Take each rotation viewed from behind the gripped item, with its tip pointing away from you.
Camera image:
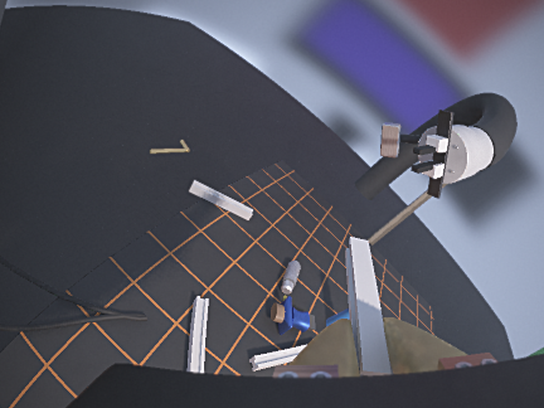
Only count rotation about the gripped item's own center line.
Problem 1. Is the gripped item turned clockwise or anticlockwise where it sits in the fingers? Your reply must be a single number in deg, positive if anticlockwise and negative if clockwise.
-16
